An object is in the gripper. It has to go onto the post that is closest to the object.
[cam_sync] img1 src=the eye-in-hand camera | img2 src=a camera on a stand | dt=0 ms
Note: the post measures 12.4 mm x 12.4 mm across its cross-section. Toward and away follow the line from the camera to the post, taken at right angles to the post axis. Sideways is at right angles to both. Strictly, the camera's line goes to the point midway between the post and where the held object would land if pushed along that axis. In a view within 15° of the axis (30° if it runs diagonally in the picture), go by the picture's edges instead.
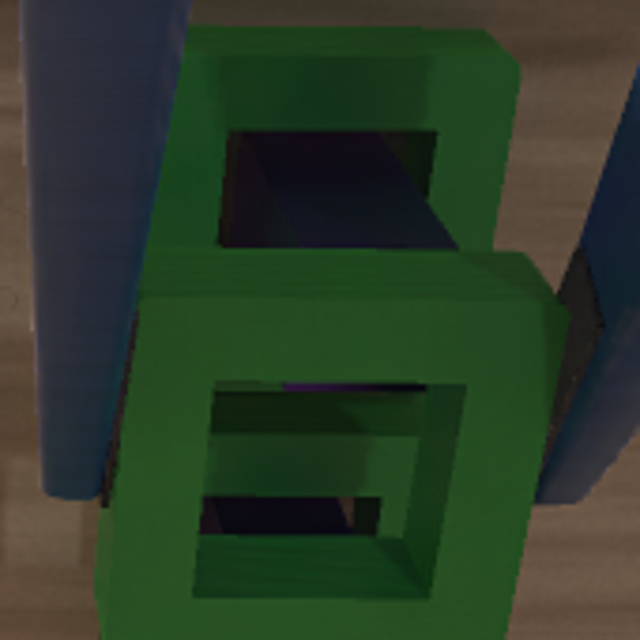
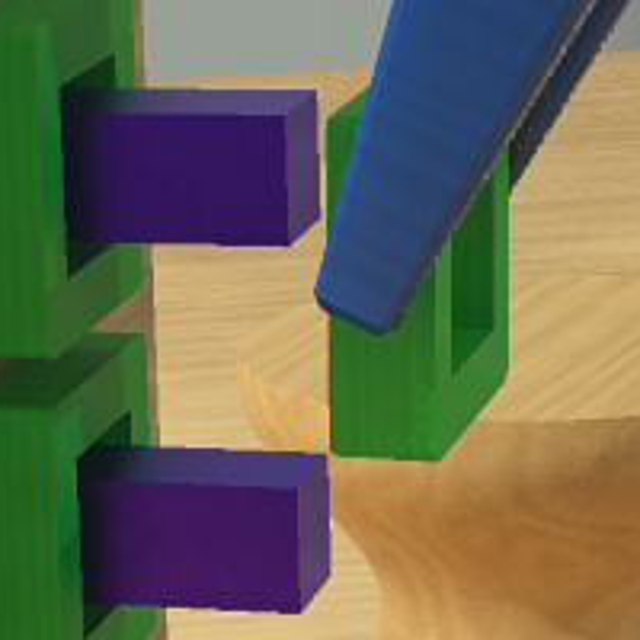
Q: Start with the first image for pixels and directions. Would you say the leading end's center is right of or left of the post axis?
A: left
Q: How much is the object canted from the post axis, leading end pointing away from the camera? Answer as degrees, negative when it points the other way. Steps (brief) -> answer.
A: Leading end at (303, 434)
10 mm back along its center line: (326, 495)
If it were straight, that would be at (328, 493)
The difference has a component of 1.0 px farther from the camera
At about 11.77 px/mm, that's 1.0 / 11.77 = 0.1 mm
Its back end leans asin(0.1 / 10) = 1° that way, so its leading end points closer to the camera
So: -1
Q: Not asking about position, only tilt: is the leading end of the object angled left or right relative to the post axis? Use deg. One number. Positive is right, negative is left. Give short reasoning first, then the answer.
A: Leading end at (303, 434)
10 mm back along its center line: (326, 495)
If it were straight, that would be at (328, 493)
The difference has a component of 2.6 px left
At about 13.87 px/mm, that's 2.6 / 13.87 = 0.2 mm
Its back end leans asin(0.2 / 10) = 1° that way, so its leading end points right
So: 1
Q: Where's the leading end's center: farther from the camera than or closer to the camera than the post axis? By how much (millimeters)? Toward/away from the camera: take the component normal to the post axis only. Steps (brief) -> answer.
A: The first image: leading end at (303, 434), post at (370, 321)
The second image: leading end at (368, 251), post at (303, 167)
Let g be the gap along the axis, d the offset away from the first image's camera, and s the offset to the right in the first image
s ≈ -8.4 mm
In the first image it looks 5.2 mm out along the axis: 0.44 g + 0.9 d + 0.05 s = 5.2
In the second image it looks 6.1 mm out along the axis: 0.97 g + 0.16 d + 0.18 s = 6.1
Solving: g = 7.4 mm, d = 2.6 mm
So: farther, 2.6 mm
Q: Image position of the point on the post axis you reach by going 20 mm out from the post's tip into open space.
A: (430, 430)
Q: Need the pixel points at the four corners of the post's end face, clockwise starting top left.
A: (301, 246), (459, 247), (436, 392), (284, 391)
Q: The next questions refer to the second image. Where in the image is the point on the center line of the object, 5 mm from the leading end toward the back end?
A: (422, 254)
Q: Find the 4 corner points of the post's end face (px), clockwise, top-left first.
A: (284, 114), (317, 90), (321, 218), (289, 247)
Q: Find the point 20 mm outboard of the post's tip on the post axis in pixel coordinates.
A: (516, 171)
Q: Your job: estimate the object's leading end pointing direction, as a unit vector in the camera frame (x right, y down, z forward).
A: [-0.95, -0.05, 0.31]
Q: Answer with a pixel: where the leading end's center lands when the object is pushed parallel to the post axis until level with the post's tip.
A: (289, 249)
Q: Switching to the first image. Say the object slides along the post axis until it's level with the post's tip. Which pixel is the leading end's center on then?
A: (286, 395)
